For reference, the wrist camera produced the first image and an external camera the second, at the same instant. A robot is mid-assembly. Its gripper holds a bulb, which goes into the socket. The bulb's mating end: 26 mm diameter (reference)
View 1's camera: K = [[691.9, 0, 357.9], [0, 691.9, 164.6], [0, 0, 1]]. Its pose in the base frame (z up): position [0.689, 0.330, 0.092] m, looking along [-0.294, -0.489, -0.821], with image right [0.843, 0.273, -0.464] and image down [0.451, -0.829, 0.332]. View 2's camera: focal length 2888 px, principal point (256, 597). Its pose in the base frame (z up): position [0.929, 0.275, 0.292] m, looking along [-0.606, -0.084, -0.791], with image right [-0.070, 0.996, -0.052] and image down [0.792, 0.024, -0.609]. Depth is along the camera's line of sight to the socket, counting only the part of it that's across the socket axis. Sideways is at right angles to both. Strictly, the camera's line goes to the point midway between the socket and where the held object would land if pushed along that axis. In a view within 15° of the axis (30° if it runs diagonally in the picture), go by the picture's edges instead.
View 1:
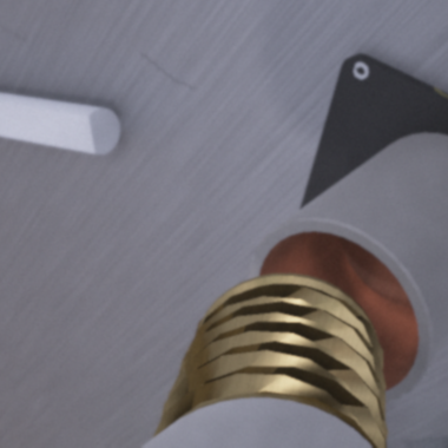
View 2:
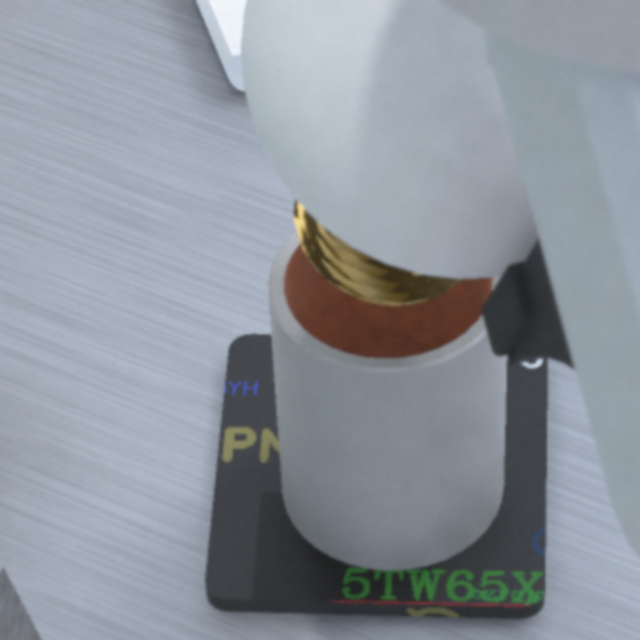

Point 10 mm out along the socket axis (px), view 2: (386, 227)
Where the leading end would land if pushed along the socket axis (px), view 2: (391, 276)
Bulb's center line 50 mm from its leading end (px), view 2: (458, 70)
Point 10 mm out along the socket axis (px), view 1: (297, 352)
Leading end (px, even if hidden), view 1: (288, 352)
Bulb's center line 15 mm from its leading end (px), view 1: (276, 429)
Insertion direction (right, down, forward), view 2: [0.05, 0.61, 0.79]
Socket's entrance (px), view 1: (333, 315)
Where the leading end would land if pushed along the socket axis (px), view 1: (329, 310)

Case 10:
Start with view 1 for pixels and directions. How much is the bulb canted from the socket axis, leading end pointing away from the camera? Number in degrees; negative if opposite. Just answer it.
19.5

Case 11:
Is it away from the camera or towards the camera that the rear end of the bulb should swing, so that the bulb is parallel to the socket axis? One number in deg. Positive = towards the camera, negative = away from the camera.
-19.5
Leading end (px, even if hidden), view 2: (390, 214)
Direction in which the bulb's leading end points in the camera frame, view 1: [0.00, -0.33, 0.94]
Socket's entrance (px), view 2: (388, 281)

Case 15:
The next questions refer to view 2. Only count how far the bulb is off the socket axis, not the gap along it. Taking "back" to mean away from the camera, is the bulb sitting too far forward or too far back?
too far back

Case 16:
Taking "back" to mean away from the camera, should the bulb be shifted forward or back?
forward
